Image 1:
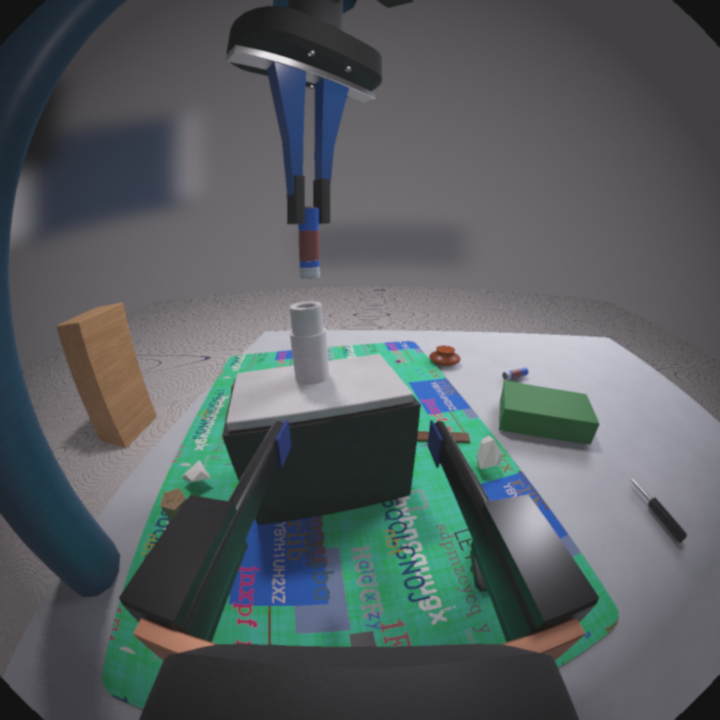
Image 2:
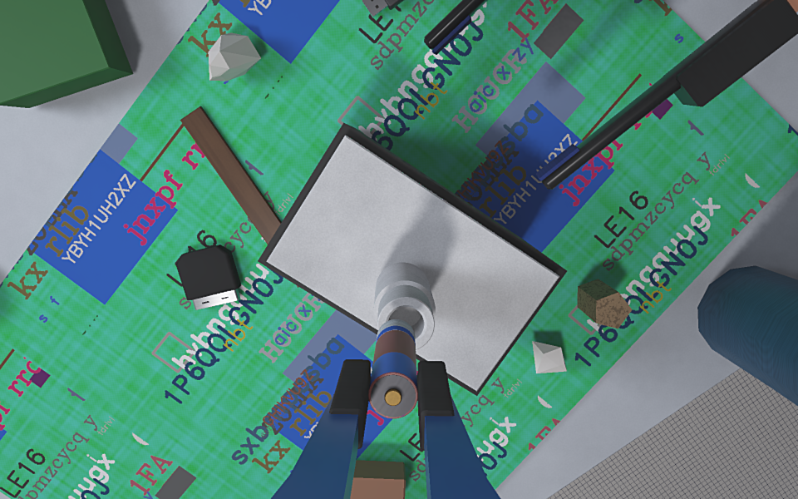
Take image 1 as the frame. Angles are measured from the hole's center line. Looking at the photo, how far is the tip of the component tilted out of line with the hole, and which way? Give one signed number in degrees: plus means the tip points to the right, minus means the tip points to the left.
-2°

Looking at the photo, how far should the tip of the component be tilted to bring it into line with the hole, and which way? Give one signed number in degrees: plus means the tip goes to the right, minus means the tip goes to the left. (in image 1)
2°

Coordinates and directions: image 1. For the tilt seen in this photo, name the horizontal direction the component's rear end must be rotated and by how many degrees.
Left, 2°

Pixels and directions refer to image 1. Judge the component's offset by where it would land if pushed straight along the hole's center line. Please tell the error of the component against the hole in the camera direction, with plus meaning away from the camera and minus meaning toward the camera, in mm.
+1.3 mm

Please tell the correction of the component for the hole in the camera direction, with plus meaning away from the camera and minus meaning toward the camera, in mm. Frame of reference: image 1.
-1.3 mm

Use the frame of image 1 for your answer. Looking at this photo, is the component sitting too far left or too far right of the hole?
It's sitting too far right.

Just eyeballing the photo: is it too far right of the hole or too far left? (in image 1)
It's too far right.
